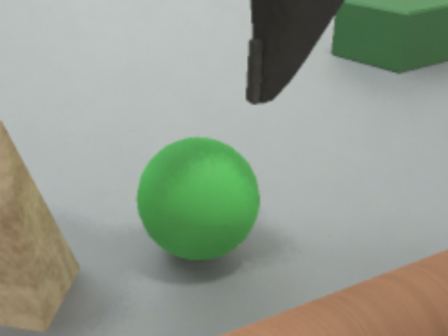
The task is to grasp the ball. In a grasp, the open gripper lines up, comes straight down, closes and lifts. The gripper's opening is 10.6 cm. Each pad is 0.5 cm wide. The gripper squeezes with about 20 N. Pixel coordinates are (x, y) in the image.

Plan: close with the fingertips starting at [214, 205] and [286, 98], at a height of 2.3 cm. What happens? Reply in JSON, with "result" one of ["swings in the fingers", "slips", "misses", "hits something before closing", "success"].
{"result": "hits something before closing"}
